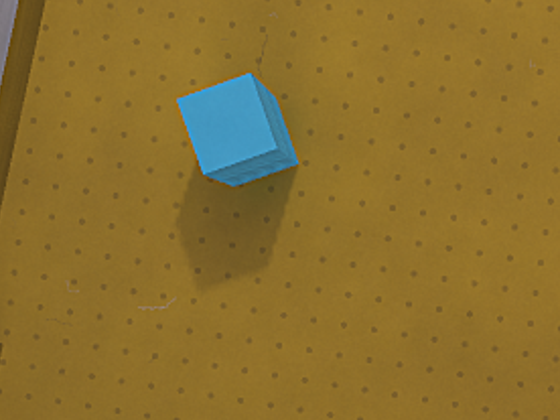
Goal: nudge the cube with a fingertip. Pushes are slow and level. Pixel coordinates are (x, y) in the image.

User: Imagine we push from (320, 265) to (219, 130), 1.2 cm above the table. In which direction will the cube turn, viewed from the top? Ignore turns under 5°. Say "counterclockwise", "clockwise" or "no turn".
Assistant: clockwise

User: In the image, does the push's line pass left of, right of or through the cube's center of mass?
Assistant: Left of it

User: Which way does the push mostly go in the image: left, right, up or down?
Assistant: up
